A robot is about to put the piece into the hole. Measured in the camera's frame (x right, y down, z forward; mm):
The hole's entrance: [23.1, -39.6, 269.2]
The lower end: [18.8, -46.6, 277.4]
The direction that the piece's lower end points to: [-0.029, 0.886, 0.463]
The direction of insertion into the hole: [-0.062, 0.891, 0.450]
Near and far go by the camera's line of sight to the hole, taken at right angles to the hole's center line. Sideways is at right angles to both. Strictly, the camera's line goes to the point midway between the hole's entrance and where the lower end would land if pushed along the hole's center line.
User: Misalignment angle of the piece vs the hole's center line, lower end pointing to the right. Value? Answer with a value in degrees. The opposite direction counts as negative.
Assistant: 2
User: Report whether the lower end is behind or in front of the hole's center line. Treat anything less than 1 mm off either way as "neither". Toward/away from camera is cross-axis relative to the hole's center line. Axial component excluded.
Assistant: behind
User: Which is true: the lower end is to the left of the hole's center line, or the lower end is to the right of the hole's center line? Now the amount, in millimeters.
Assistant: 5.4 mm left
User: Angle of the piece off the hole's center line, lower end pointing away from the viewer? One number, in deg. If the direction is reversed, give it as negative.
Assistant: 1
